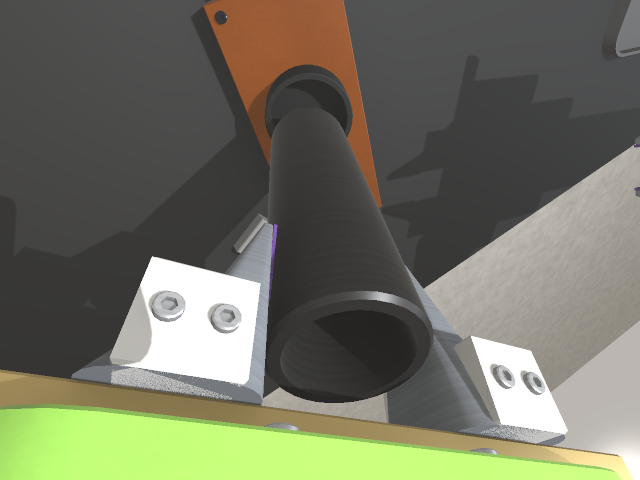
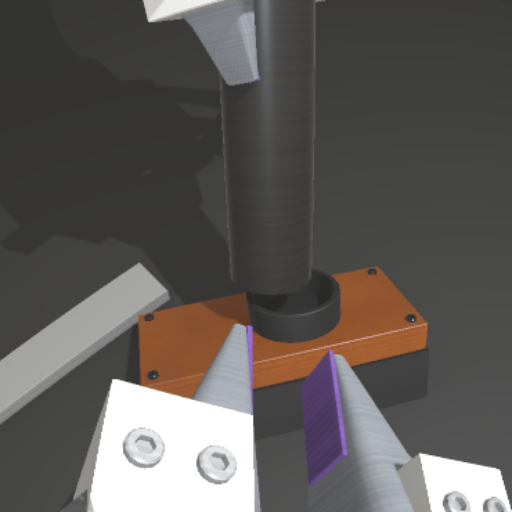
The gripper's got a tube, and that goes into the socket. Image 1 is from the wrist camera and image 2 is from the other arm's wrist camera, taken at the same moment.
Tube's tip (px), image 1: [308, 145]
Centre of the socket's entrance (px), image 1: [309, 120]
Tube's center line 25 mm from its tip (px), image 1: [312, 168]
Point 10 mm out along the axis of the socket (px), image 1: [310, 129]
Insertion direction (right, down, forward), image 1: [-0.09, -0.65, 0.76]
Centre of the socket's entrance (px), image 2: [292, 289]
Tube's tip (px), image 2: [271, 273]
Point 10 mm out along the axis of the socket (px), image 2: [291, 269]
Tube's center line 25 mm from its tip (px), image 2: [270, 220]
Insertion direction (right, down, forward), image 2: [0.11, 0.81, 0.57]
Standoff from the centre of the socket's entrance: 0.8 cm
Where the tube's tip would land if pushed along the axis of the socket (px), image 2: [272, 289]
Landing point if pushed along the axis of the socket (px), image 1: [307, 138]

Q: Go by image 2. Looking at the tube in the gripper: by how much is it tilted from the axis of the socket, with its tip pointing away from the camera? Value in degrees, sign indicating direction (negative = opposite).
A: +1

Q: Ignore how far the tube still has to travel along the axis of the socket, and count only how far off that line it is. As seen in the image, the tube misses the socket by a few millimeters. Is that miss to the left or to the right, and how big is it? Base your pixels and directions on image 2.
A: To the left, 9 mm

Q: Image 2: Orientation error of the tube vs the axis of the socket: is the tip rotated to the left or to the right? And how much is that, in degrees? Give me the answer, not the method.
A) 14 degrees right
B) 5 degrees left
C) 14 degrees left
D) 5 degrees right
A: B

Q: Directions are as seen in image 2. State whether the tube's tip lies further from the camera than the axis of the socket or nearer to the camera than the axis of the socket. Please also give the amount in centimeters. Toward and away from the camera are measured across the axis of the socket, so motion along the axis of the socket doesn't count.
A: 0.2 cm further

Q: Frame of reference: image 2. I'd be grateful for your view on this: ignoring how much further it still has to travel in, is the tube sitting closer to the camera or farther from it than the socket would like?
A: farther
